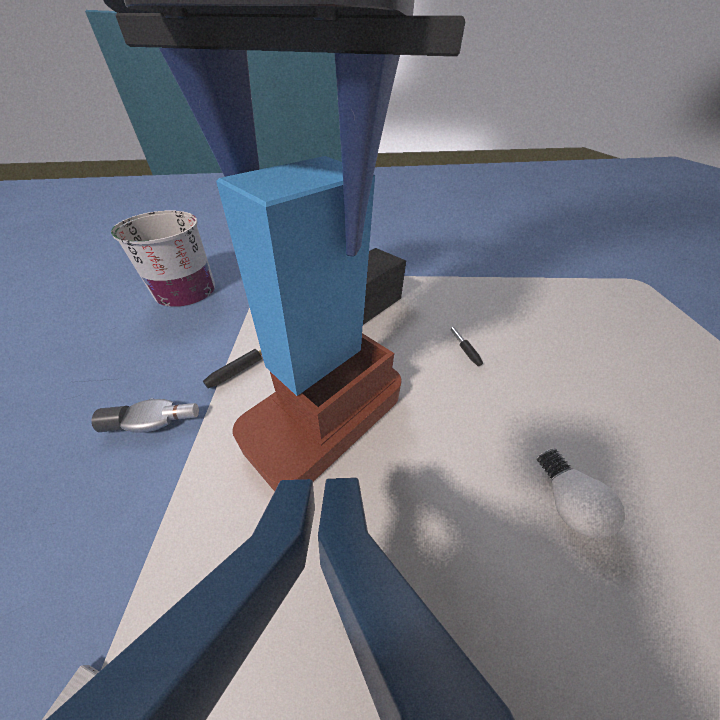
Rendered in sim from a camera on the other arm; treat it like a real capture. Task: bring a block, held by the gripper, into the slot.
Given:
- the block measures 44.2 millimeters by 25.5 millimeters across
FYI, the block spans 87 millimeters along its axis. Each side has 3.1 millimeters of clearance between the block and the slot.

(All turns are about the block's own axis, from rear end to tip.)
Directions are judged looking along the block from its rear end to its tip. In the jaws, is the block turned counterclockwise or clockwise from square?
Clockwise
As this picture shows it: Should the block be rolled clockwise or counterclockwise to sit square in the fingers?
Counterclockwise
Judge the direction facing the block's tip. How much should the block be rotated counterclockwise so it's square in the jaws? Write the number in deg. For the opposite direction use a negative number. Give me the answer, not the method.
-29
